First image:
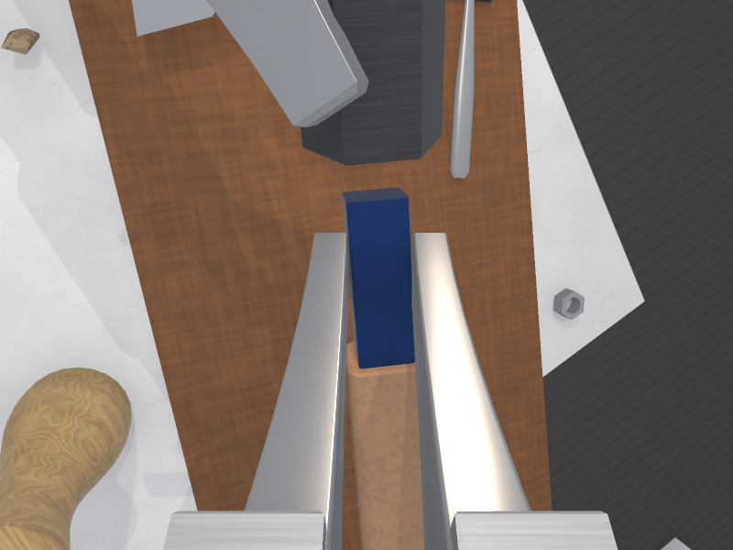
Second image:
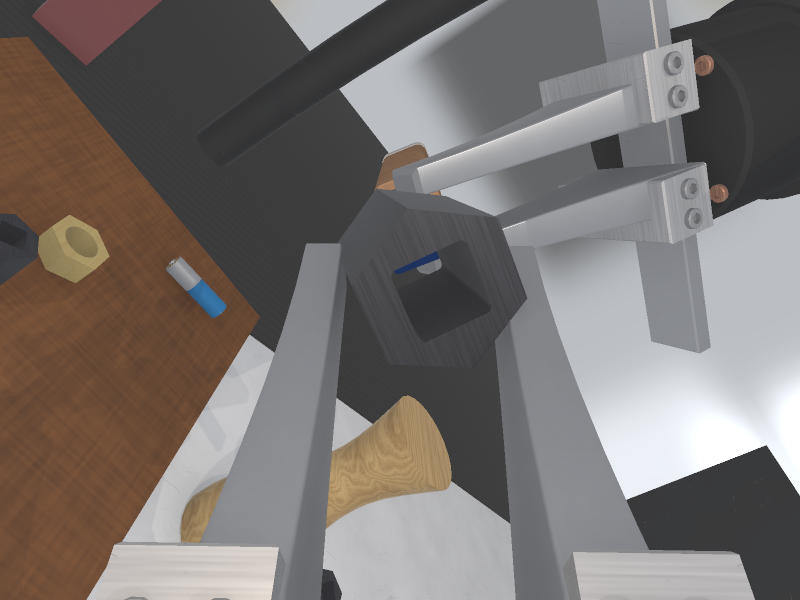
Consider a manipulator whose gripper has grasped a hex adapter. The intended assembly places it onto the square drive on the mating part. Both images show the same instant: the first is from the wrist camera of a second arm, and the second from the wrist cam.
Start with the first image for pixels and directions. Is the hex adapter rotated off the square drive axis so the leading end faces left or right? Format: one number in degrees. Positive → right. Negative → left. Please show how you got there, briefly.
Leading end at (373, 142)
20 mm back along its center line: (369, 37)
If it were straight, that would be at (367, 36)
The difference has a component of 1.9 px right
At about 5.26 px/mm, that's 1.9 / 5.26 = 0.4 mm
Its tail end leans asin(0.4 / 20) = 1° that way, so its leading end points left
=> -1

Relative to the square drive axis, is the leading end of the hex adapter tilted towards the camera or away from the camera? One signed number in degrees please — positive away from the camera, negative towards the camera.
+12

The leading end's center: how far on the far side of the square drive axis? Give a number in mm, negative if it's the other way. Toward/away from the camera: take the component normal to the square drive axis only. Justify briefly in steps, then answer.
The first image: leading end at (373, 142), square drive at (374, 194)
The second image: leading end at (403, 252), square drive at (411, 240)
Let g be the gap along the axis, d the offset away from the first image's camera, and s the offset to the right in the first image
s ≈ 0.5 mm
In the first image it looks 10.6 mm out along the axis: 0.98 g + 0.18 d = 10.6
In the second image it looks -1.6 mm across the axis (right is positive): -0.97 d - 0.24 s = -1.6
Solving: g = 10.5 mm, d = 1.5 mm
=> +1.5

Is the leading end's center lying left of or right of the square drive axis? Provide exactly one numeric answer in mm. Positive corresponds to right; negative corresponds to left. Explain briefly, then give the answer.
Leading end at (373, 142), square drive at (374, 194)
Gap along the axis ≈ 10.4 mm
Pushed straight on, it lands at (376, 193)
Its miss has a component of 2.4 px right
Scale that way ≈ 4.75 px/mm
Offset = 2.4 / 4.75 = 0.5 mm
=> +0.5

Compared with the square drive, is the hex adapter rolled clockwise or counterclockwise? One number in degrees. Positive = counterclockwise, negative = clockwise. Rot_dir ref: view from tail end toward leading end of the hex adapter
+1
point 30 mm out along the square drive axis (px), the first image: (364, 38)
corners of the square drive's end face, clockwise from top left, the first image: (341, 192), (398, 187), (409, 197), (346, 202)
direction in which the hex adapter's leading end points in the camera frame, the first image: [0.04, 0.85, 0.52]
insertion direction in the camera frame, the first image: [0.06, 0.94, 0.33]
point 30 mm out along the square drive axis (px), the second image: (412, 283)
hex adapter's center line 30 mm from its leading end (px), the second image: (440, 289)
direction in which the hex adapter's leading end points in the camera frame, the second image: [-0.19, -0.28, 0.94]
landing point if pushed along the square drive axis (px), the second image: (404, 240)
